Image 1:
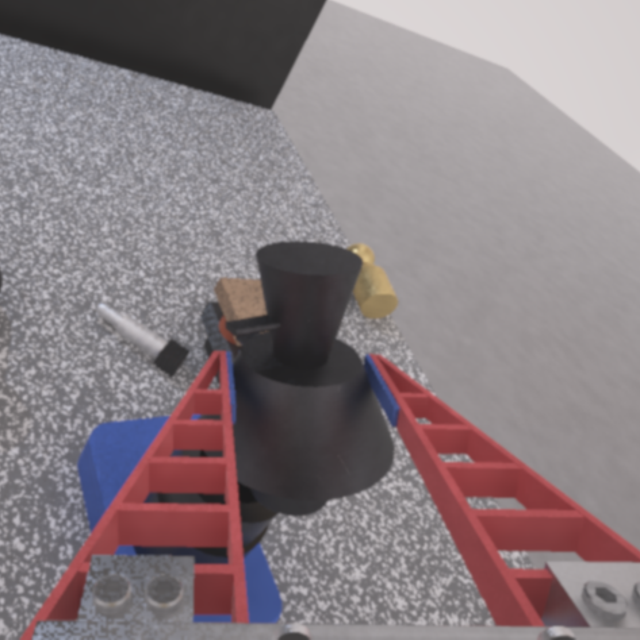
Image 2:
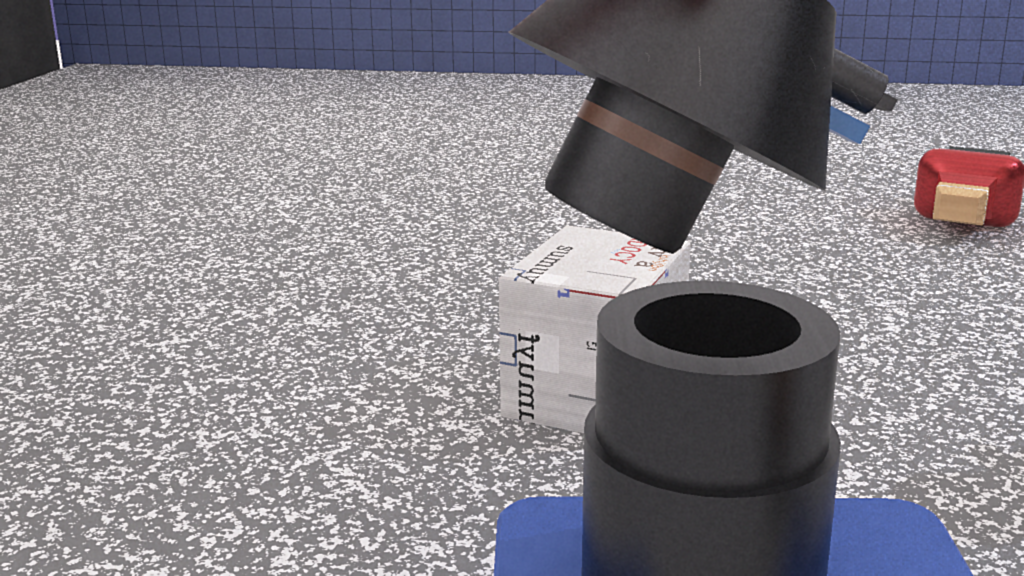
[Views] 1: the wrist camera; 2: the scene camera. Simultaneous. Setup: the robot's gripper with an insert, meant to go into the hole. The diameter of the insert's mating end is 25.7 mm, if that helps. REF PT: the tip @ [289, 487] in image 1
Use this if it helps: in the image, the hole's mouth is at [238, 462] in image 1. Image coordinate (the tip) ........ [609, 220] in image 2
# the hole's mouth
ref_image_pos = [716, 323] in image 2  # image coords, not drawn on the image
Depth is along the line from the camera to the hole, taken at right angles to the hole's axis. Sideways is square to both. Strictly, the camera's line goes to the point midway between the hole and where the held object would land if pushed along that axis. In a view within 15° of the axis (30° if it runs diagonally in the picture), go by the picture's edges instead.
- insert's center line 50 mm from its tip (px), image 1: [301, 342]
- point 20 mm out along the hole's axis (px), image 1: [262, 431]
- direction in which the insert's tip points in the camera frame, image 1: [-0.03, 0.95, 0.30]
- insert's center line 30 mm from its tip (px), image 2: [693, 57]
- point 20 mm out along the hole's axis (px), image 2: [723, 214]
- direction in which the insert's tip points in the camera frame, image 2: [-0.44, 0.88, 0.17]
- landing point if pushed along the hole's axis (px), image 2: [607, 326]
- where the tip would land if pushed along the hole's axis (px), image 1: [263, 516]
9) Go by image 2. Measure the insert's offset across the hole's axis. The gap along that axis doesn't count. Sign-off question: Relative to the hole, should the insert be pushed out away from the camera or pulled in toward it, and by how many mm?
Out away from the camera, 3.4 mm
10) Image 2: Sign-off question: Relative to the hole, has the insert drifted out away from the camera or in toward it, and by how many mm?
In toward the camera, 3.4 mm
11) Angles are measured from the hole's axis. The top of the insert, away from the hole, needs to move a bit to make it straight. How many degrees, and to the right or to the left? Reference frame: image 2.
25° to the left
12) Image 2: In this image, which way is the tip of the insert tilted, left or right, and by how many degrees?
Left, 25 degrees
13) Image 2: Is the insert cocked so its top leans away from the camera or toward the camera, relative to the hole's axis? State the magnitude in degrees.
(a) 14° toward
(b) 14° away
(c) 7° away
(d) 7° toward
b
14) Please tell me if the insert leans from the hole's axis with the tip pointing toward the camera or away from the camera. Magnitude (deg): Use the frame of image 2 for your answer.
toward, 14°
